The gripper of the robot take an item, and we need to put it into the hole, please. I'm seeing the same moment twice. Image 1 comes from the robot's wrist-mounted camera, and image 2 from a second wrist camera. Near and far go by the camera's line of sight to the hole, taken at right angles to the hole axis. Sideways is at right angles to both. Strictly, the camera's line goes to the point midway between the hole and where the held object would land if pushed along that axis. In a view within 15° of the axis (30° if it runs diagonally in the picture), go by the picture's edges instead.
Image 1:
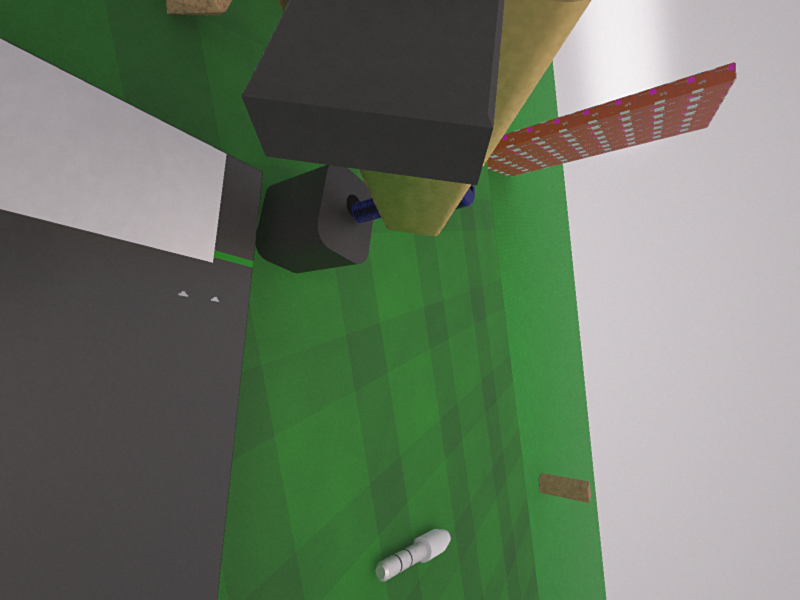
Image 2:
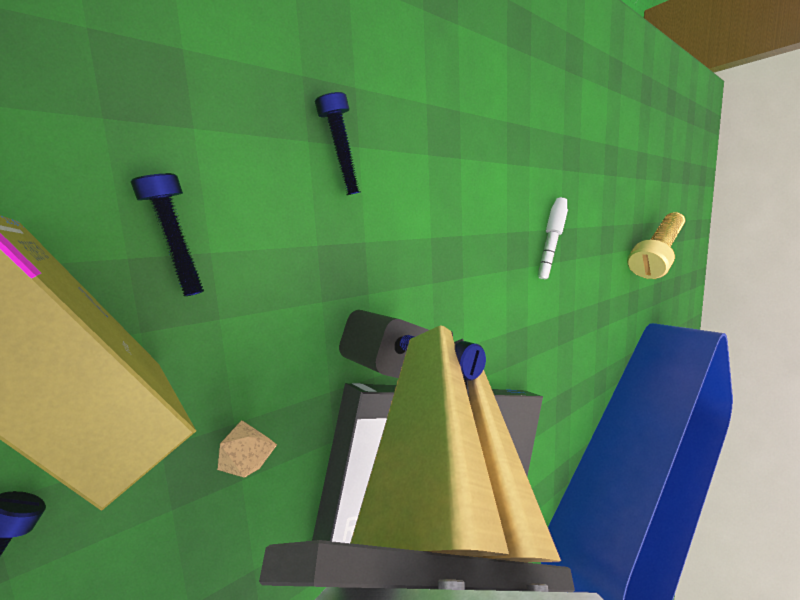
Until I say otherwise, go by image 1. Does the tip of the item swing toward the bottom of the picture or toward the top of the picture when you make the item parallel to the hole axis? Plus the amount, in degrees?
Up, 1°
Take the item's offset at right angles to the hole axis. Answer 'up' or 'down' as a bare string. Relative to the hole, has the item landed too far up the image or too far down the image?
down
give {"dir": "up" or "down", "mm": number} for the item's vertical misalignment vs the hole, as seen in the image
{"dir": "down", "mm": 2.2}
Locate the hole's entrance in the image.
(354, 206)
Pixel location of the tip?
(357, 213)
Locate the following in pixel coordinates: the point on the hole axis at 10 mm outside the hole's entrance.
(382, 198)
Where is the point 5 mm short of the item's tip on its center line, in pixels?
(371, 209)
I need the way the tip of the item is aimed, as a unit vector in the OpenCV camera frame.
[-0.84, 0.10, 0.54]
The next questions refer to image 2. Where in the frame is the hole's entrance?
(401, 345)
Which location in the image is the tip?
(406, 342)
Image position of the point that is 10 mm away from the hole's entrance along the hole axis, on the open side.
(419, 351)
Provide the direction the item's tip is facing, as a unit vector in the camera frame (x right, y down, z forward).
[-0.60, -0.09, 0.79]
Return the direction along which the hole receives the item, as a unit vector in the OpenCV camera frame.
[-0.63, -0.11, 0.77]
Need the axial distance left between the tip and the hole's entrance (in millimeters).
0.3 mm
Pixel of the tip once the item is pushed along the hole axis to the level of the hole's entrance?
(405, 342)
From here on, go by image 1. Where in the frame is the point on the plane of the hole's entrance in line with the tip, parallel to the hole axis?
(357, 213)
